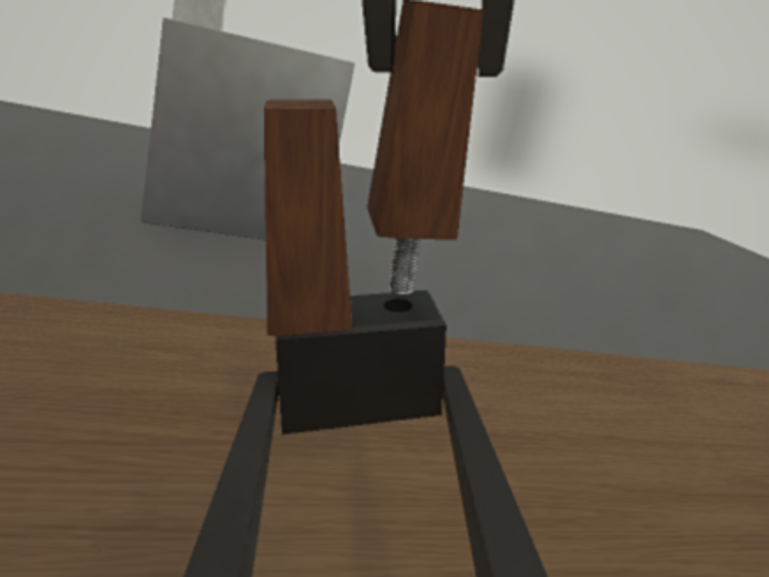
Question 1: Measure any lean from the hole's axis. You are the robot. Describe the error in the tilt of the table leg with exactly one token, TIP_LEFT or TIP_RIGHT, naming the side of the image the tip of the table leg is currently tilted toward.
TIP_LEFT
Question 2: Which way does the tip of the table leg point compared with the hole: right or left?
Left
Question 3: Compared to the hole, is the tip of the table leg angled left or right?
Left.
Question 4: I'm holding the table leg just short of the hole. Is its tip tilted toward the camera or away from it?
Away from the camera.
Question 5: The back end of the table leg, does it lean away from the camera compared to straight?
No
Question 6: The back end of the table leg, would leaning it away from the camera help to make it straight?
Yes
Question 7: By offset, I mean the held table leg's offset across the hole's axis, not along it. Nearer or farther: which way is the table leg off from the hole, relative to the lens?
Farther
